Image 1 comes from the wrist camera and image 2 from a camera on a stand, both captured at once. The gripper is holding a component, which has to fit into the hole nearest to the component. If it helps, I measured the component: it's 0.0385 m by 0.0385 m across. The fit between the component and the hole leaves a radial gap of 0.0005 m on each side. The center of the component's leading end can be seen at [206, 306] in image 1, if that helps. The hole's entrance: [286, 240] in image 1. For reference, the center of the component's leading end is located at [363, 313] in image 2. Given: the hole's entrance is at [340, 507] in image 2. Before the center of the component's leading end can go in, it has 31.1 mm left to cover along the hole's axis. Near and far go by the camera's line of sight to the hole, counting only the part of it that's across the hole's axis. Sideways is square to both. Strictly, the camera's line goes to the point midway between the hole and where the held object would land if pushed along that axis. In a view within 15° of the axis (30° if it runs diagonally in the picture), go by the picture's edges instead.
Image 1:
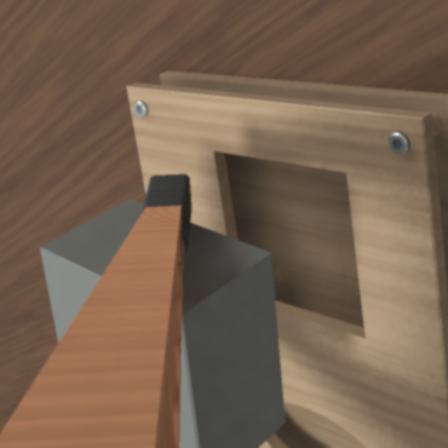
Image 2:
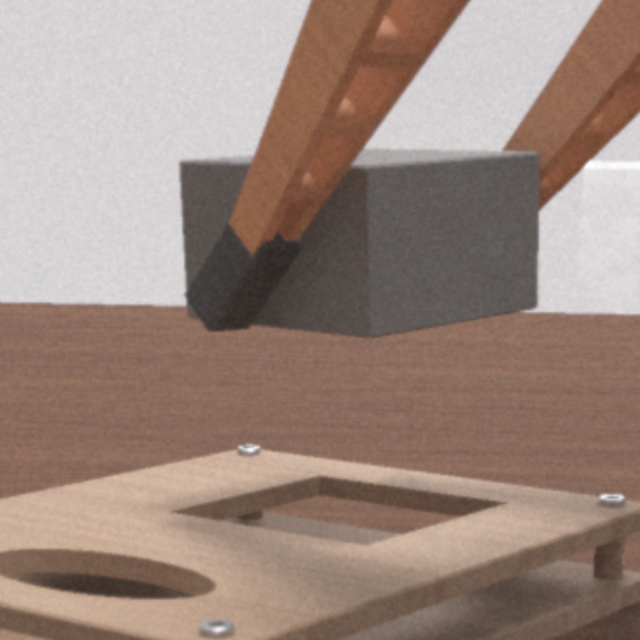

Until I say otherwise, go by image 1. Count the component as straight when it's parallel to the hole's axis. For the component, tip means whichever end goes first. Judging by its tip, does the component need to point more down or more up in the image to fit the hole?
down

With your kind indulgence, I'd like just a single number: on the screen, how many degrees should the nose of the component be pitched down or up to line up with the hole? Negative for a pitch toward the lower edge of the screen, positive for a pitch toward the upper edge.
-2°

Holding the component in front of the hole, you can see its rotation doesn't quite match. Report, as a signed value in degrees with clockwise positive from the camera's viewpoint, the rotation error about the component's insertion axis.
+6 degrees

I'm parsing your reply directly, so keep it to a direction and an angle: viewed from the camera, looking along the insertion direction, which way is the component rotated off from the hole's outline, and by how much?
clockwise 6°

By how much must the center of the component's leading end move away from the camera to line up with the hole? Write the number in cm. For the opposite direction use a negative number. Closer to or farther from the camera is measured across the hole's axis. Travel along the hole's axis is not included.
0.37

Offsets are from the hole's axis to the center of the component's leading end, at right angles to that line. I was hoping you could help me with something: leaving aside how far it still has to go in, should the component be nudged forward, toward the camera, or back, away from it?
back
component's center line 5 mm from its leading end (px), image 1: [189, 318]
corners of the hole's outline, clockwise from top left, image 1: [213, 150], [346, 172], [365, 338], [236, 297]
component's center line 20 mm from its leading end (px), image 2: [360, 179]
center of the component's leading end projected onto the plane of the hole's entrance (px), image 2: [362, 510]
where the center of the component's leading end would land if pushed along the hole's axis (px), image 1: [301, 244]

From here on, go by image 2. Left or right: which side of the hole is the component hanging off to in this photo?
right

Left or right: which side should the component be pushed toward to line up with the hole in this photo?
left

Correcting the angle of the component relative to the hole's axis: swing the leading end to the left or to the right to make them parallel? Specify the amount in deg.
left, 1°

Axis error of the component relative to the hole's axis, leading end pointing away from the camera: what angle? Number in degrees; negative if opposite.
2

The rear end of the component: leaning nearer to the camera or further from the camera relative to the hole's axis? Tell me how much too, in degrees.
nearer, 2°
